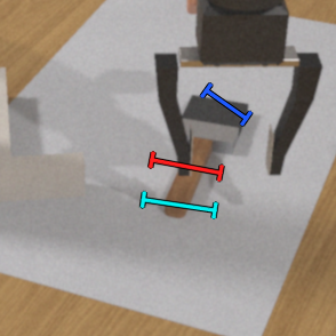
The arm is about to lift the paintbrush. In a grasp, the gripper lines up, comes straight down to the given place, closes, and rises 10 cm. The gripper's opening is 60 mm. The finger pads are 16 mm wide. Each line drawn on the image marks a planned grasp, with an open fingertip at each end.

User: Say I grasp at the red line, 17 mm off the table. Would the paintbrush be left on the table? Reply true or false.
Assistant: true
